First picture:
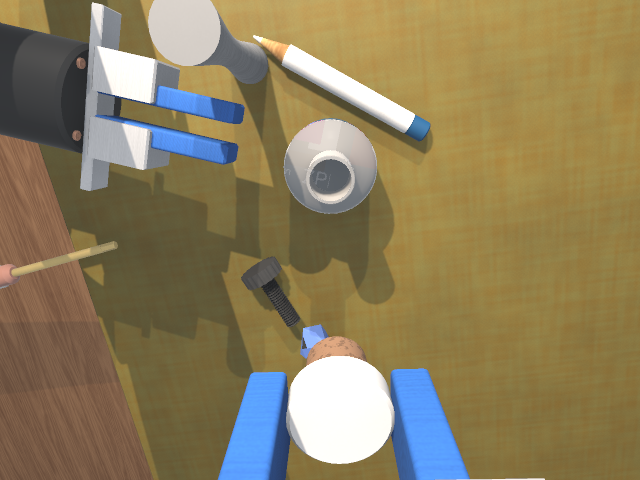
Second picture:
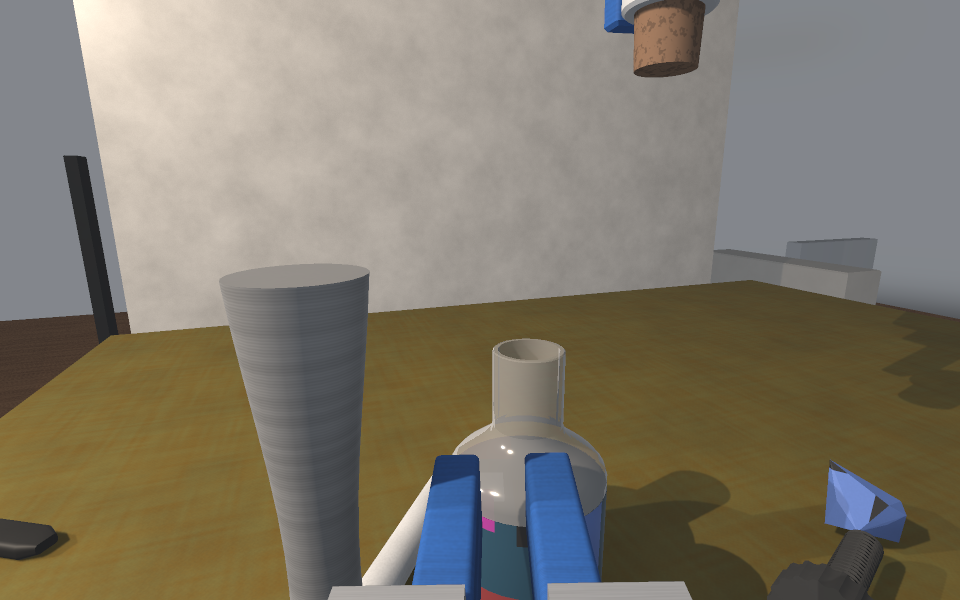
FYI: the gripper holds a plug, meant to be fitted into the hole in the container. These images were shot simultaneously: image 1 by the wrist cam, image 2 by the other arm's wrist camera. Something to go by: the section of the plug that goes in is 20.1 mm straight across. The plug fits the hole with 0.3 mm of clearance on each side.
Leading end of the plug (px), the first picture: (336, 362)
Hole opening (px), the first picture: (330, 180)
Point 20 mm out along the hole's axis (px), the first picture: (330, 187)
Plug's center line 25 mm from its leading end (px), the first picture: (340, 419)
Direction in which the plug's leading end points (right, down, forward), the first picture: [0.00, -0.30, 0.95]
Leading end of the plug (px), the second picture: (665, 70)
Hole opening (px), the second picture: (528, 349)
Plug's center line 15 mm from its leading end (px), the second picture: (668, 17)
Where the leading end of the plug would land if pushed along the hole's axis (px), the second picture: (645, 339)
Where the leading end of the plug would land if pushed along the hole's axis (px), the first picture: (333, 263)

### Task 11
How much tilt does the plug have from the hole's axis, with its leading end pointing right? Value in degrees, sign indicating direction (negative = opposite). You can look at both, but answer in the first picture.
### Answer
-1

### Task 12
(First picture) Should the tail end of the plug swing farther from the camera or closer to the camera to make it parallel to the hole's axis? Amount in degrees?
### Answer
0°

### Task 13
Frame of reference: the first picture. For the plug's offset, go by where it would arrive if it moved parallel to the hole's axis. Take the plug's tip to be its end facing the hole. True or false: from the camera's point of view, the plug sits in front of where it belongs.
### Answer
False

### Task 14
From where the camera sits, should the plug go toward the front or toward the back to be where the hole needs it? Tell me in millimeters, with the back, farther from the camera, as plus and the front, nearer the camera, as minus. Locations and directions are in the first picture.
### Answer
-43.4 mm
